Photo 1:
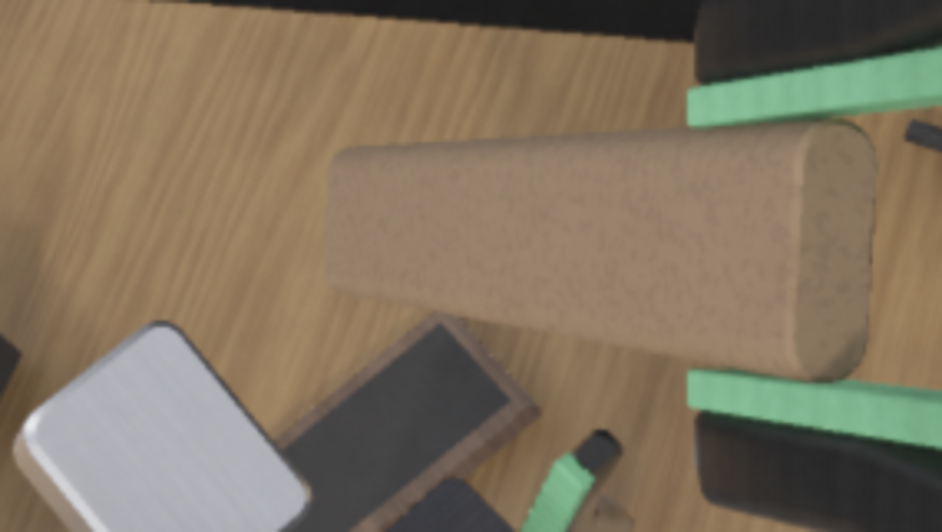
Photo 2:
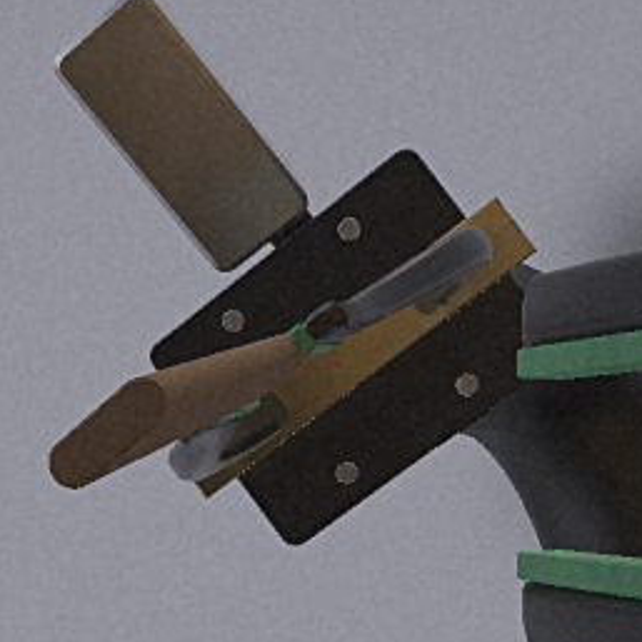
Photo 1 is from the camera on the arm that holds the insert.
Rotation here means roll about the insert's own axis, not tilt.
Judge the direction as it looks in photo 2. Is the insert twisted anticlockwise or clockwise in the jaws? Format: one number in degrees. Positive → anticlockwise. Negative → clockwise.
+2
